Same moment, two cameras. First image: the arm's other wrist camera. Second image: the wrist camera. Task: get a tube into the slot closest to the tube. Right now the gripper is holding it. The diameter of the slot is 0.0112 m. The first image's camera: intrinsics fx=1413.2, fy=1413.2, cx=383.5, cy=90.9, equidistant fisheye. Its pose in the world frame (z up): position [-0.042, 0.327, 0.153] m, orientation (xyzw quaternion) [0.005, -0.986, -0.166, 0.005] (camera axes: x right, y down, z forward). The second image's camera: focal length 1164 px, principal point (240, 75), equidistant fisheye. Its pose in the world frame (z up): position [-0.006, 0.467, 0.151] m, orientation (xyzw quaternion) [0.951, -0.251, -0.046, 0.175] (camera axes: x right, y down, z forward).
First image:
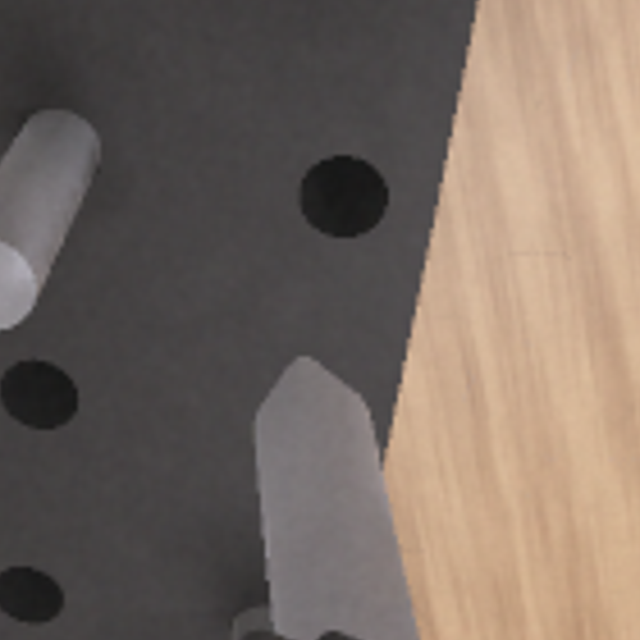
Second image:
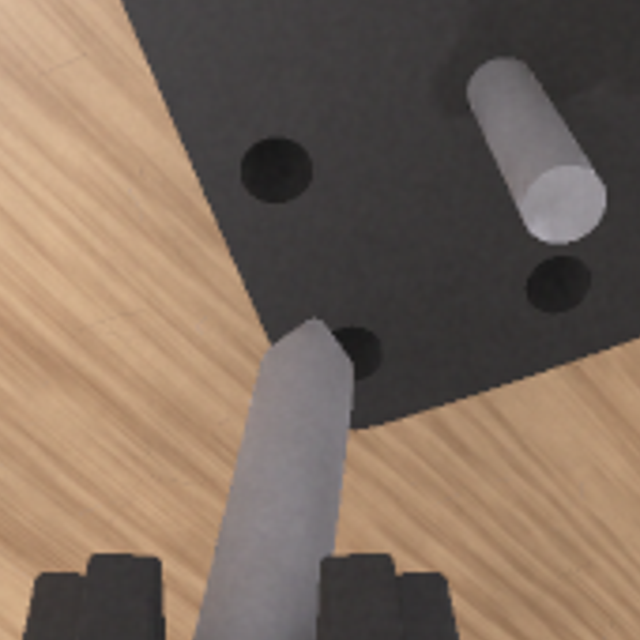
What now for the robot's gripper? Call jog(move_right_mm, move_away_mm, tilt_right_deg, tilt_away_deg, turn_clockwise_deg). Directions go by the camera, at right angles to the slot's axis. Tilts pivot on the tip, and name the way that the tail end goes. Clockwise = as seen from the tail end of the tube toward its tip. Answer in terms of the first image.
jog(3.1, 1.0, -8, -4, 0)
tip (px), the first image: (303, 367)
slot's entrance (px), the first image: (343, 197)
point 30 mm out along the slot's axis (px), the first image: (338, 310)
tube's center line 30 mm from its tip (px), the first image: (337, 580)
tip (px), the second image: (314, 328)
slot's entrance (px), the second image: (276, 170)
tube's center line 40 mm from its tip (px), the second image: (272, 566)
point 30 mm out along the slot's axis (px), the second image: (283, 271)
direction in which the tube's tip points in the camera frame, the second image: [0.15, -0.35, 0.92]
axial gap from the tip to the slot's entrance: 44 mm
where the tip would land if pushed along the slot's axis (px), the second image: (298, 168)
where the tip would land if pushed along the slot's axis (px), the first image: (318, 188)
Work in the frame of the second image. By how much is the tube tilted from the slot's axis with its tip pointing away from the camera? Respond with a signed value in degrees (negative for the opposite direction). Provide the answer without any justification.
1
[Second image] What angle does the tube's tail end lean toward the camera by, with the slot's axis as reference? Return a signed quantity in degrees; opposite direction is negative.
1
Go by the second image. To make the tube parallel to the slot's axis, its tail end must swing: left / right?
right
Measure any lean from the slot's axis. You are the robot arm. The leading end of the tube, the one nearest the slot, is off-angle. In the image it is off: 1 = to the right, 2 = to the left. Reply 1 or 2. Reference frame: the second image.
1
